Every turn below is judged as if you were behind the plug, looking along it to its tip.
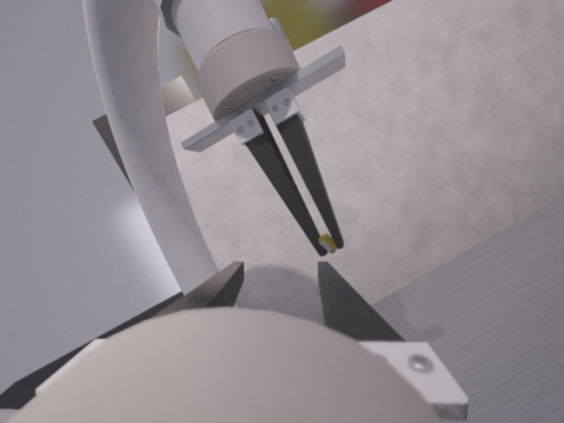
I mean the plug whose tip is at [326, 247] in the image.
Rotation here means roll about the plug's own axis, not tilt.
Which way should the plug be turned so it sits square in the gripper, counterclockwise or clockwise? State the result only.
counterclockwise
